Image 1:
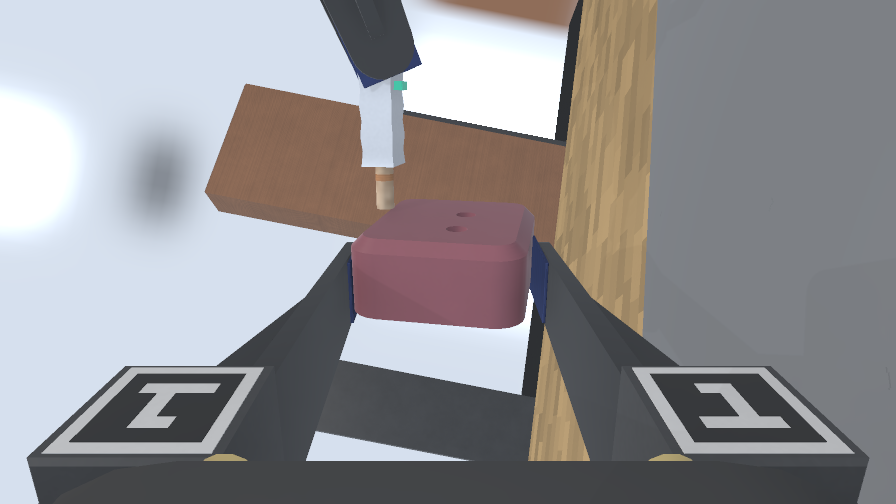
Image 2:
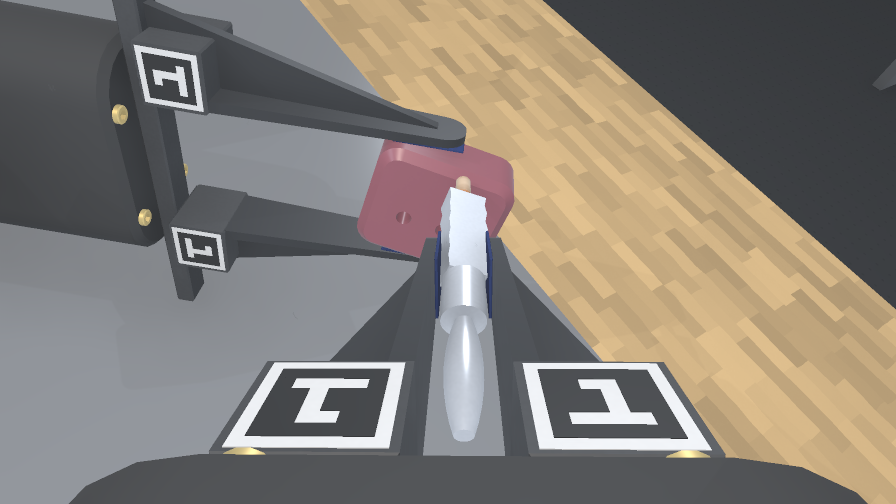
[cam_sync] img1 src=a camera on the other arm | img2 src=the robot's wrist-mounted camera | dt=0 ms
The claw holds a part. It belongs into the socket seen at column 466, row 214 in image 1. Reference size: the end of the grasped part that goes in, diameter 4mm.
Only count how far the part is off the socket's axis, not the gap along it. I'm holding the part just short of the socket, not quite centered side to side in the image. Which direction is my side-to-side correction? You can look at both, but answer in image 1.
Rightward.
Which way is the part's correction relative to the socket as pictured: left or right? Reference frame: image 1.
Right
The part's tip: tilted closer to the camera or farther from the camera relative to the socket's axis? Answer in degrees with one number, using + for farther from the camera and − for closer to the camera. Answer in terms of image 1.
-3
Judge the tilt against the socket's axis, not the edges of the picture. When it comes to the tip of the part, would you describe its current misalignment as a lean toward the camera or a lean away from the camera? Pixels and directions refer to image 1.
Toward
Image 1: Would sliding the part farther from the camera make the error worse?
Yes
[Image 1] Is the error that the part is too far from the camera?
Yes
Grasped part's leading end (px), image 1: x=385, y=208
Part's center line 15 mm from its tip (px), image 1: x=383, y=141
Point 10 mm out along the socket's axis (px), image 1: x=466, y=170
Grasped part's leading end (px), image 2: x=463, y=182
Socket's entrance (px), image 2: x=442, y=230
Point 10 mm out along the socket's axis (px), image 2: x=439, y=252
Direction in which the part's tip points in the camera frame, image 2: [0.02, -0.65, 0.76]
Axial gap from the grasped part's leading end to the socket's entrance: 1 mm
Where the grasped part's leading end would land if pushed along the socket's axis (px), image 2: x=463, y=180
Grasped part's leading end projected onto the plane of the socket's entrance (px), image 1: x=385, y=211
